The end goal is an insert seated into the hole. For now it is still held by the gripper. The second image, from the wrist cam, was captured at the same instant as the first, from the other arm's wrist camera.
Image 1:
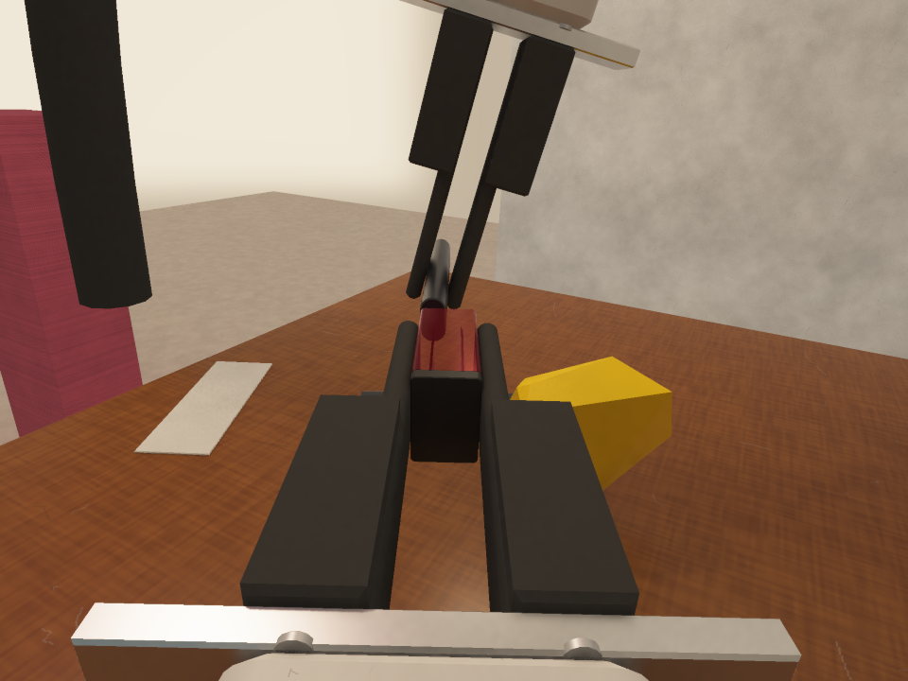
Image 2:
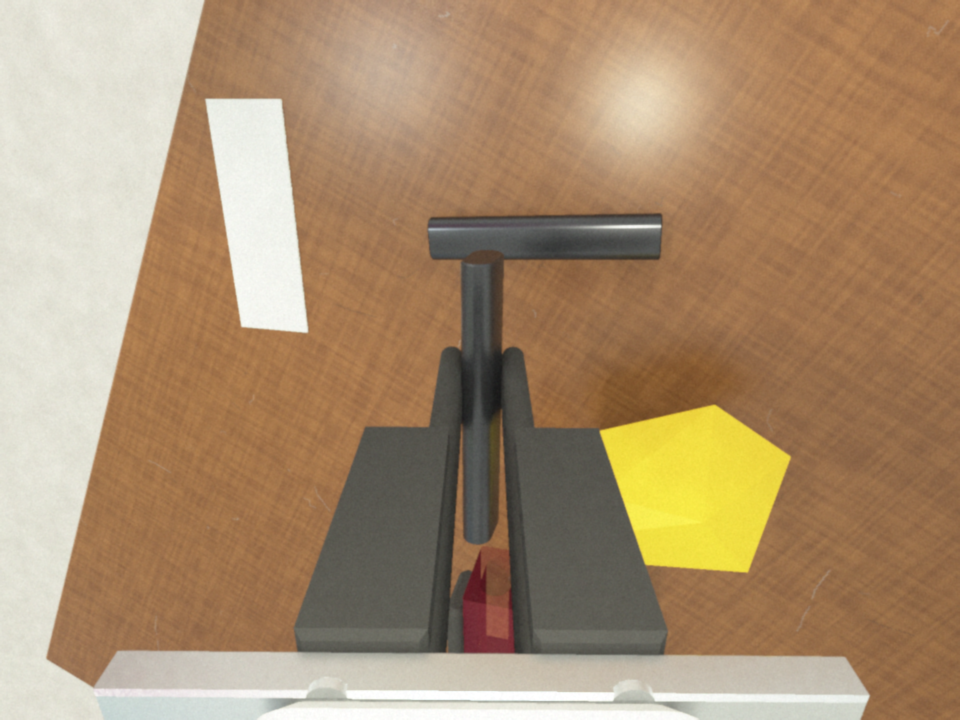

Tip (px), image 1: x=432, y=320
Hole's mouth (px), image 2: x=498, y=575
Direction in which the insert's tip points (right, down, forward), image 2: [0.00, 0.92, 0.40]
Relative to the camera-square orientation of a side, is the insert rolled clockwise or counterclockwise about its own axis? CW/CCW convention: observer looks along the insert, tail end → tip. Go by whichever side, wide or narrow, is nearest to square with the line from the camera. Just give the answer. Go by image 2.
Clockwise
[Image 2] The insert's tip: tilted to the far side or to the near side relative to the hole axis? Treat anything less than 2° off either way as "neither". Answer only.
neither
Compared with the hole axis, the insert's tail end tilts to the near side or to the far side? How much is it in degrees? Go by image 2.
1° to the far side
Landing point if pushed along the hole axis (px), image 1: x=430, y=342
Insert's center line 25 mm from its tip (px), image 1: x=436, y=295
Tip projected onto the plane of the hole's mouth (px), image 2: x=481, y=574
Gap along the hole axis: 18 mm
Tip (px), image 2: x=481, y=528
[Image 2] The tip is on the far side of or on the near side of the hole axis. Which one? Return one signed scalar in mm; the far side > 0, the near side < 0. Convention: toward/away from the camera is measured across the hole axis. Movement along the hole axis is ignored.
1
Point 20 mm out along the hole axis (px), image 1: x=448, y=320
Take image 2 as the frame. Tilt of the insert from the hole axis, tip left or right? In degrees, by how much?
1° left
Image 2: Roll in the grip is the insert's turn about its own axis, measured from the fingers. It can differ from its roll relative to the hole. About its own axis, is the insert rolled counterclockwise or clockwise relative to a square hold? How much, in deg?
16° clockwise
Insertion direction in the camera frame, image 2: [0.01, 0.91, 0.41]
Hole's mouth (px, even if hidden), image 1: x=447, y=344
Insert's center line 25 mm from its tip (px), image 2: x=481, y=456
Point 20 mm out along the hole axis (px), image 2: x=498, y=523
